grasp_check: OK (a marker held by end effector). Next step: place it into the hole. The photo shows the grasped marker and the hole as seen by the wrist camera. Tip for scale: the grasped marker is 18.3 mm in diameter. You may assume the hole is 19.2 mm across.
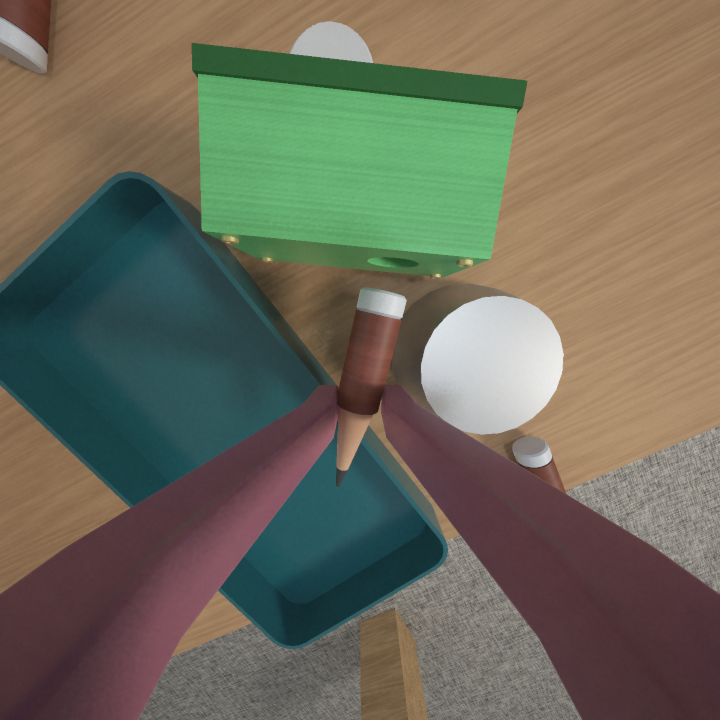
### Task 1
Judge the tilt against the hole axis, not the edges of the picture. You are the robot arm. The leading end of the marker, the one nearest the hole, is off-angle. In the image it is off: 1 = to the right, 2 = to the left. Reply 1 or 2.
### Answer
1

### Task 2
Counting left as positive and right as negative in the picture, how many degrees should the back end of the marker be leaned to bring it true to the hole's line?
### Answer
-8°

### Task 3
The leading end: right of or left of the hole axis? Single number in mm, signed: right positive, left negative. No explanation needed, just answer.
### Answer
-2.1

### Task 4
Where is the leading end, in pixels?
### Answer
[384, 292]

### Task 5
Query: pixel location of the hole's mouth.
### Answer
[392, 262]

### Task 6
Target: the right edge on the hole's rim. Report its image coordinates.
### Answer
[418, 264]

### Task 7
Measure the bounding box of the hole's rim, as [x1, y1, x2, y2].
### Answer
[367, 257, 418, 267]

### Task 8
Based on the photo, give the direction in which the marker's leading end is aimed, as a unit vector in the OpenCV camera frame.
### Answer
[0.22, -0.96, -0.19]

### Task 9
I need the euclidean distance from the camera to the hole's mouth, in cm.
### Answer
10.3 cm

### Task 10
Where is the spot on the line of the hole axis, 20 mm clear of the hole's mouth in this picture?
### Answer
[386, 316]

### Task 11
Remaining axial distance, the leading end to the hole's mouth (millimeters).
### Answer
10.9 mm

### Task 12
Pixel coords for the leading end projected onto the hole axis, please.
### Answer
[389, 292]

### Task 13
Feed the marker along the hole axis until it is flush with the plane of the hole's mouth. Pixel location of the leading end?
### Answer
[387, 262]

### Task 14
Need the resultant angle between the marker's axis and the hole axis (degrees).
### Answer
8°
